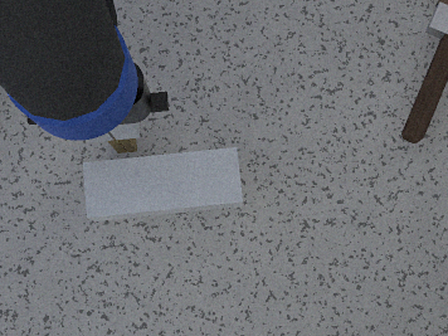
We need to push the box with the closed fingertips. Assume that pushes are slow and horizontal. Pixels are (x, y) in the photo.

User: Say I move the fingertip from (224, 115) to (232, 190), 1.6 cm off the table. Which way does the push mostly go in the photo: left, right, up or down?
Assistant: down

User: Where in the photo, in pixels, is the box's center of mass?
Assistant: (164, 185)

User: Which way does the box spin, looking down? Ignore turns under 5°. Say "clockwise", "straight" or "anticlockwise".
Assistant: clockwise
